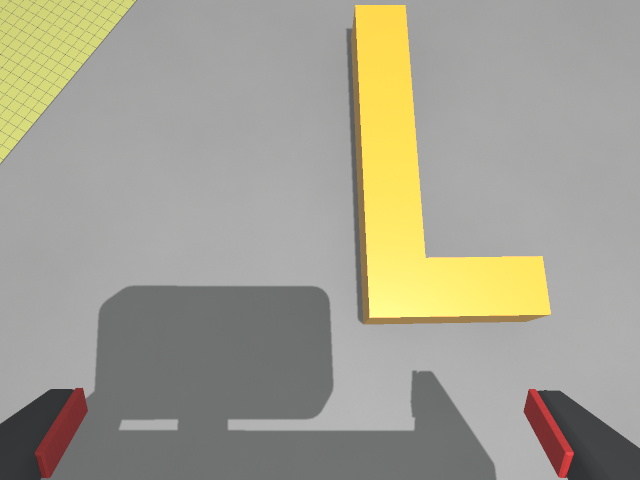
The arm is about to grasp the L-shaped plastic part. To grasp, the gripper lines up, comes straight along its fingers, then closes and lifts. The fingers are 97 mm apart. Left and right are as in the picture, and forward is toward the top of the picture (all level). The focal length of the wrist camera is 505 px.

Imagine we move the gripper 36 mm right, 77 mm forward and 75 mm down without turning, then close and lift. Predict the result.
It's held firmly, and lifts cleanly.
